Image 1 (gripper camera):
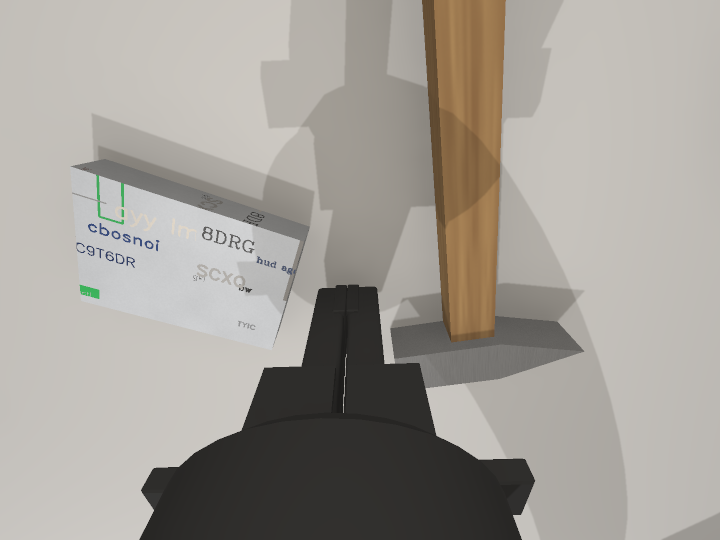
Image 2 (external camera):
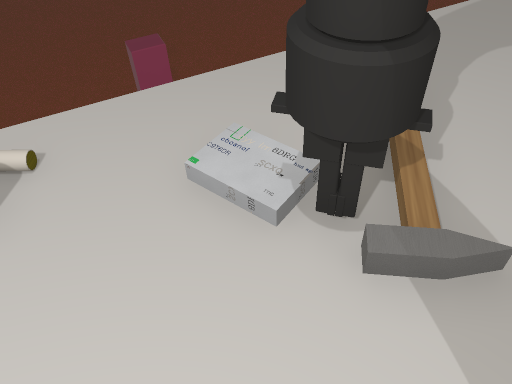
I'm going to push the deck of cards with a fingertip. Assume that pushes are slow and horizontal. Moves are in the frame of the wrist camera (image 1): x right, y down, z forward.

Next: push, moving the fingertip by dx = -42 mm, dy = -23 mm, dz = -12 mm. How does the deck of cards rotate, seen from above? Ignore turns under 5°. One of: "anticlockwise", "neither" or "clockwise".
anticlockwise

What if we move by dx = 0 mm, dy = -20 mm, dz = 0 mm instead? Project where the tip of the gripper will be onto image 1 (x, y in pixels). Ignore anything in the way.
(348, 266)

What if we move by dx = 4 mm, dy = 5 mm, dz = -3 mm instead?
(357, 315)
